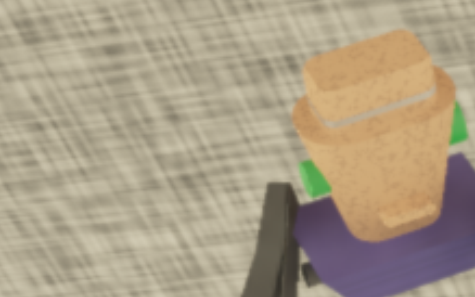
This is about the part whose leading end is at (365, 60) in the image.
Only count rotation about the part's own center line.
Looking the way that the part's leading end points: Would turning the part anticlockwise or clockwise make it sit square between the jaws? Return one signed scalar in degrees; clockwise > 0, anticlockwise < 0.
-27
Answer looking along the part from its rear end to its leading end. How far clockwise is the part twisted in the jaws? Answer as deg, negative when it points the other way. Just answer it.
27
